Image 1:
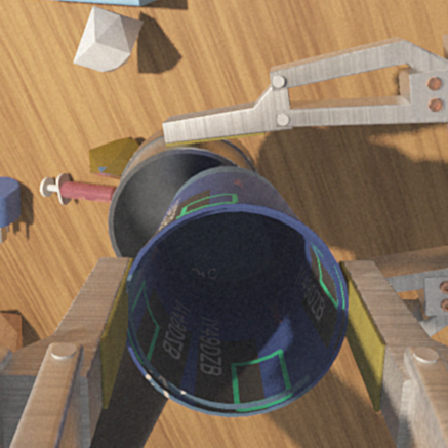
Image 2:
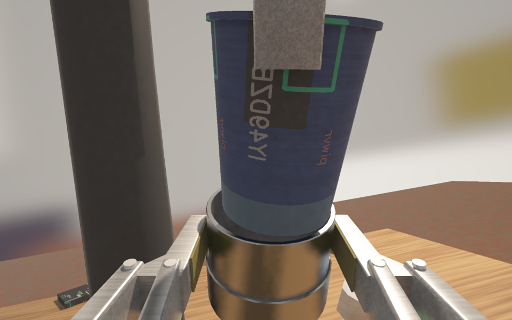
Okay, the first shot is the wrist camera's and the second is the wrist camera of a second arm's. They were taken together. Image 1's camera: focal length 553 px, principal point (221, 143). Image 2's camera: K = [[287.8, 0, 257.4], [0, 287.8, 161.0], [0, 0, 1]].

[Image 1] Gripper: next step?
Tilt the held part's rear end 2° farther from the camera, pivoting on its tip. Move the held part 16 mm left. Then guide it straight in.
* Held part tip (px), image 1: (227, 225)
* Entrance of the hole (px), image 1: (187, 225)
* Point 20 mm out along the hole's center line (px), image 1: (184, 244)
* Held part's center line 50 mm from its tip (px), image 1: (232, 277)
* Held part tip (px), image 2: (275, 202)
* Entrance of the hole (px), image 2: (270, 203)
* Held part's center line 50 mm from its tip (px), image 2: (286, 88)
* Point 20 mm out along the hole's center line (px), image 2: (272, 168)
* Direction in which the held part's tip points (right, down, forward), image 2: [-0.05, 0.92, 0.39]
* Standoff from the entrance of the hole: 10 mm
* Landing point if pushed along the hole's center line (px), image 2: (274, 222)
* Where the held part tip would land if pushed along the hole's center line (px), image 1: (227, 216)
